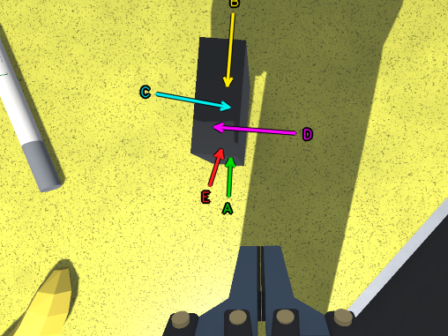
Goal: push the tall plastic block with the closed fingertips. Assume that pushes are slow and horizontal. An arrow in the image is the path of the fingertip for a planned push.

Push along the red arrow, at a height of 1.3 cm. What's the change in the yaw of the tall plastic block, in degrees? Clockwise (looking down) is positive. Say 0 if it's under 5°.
0

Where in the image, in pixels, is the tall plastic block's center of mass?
(226, 113)

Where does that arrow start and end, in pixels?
From (210, 185) to (221, 150)
